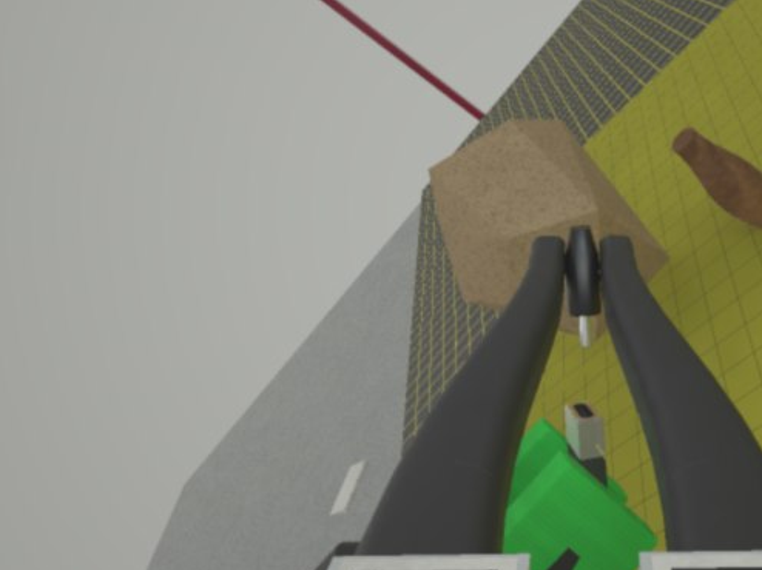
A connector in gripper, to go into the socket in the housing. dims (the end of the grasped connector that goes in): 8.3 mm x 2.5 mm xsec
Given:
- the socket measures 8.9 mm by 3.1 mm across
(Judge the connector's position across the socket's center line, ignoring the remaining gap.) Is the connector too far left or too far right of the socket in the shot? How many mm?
Right, 1.7 mm
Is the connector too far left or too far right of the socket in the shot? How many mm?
Right, 1.7 mm
